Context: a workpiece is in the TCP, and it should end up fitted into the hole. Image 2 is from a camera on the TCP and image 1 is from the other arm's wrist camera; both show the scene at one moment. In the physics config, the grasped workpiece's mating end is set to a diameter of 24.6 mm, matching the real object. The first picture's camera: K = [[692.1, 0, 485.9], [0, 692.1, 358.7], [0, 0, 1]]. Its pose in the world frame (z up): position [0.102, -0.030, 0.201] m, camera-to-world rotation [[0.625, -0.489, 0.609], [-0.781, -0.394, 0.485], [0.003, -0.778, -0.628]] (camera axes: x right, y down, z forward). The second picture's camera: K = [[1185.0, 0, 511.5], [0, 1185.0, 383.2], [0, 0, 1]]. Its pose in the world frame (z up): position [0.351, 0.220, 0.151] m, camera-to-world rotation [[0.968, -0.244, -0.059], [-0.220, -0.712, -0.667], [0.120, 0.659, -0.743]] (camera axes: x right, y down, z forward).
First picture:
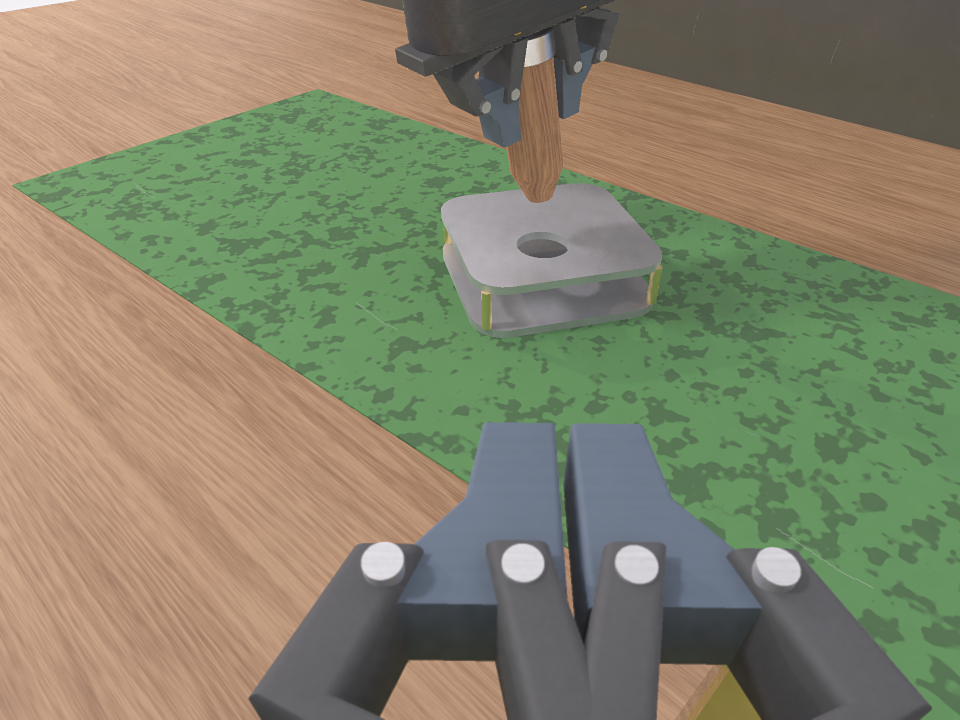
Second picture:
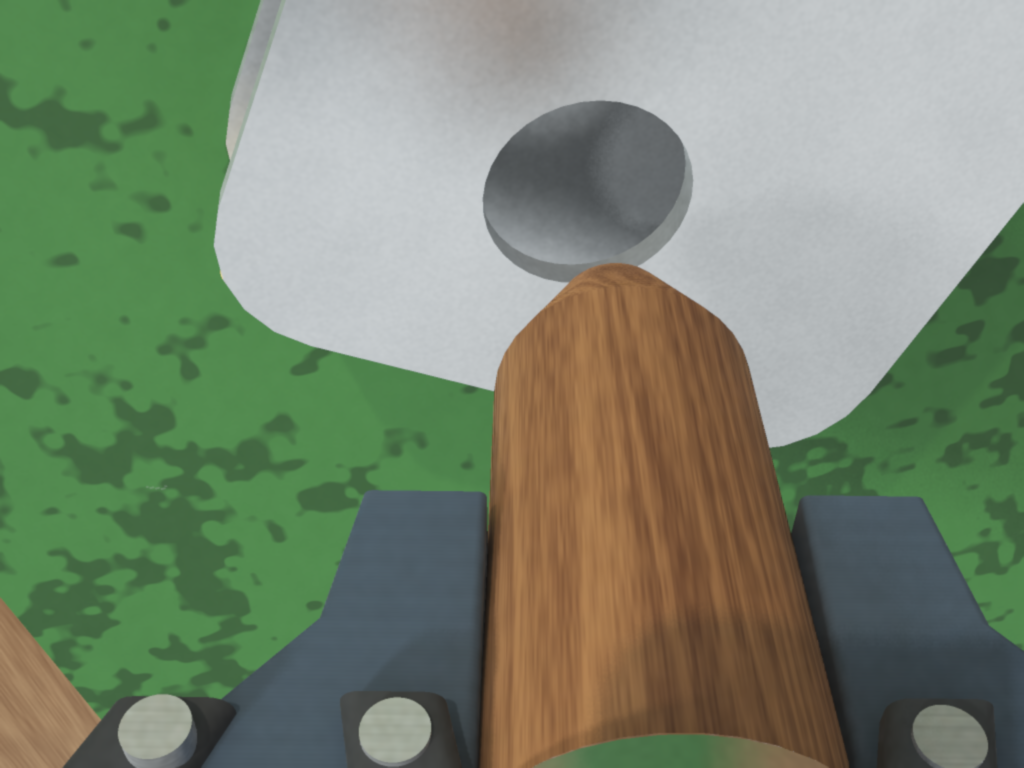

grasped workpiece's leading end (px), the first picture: [540, 196]
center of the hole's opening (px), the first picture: [542, 244]
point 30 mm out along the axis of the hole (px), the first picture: [546, 188]
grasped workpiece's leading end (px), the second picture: [613, 312]
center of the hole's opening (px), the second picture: [588, 197]
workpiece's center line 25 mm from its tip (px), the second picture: [628, 464]
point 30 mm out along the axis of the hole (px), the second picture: [636, 352]
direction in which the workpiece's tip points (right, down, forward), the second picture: [0.01, -0.59, 0.80]
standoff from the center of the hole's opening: 25.5 mm
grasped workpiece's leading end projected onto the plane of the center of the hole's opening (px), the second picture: [575, 183]
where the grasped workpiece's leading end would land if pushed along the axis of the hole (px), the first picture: [537, 244]
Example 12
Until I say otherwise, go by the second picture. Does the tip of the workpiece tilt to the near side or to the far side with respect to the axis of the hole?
far side
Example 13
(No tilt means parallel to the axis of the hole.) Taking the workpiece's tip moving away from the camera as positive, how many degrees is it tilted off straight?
7°
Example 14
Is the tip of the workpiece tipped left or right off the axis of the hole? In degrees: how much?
right, 6°
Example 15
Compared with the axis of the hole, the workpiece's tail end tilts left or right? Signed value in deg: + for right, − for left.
-6
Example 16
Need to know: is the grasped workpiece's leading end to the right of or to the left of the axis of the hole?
left
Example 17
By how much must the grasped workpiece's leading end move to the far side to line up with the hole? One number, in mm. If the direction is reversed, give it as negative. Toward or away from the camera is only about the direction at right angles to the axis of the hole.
2.5
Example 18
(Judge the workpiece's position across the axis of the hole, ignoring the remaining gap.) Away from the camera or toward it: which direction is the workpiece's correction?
Away from the camera.
